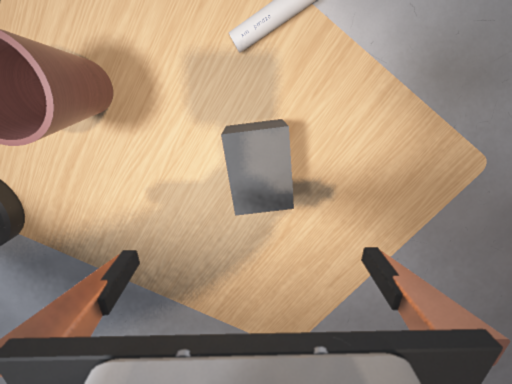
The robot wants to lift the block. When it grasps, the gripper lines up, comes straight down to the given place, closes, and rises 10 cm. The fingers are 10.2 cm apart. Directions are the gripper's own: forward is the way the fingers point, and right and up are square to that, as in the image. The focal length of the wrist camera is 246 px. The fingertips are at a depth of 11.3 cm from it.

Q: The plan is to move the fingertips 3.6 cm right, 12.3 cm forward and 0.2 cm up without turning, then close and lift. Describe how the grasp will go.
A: A finger hits the block on the way in.
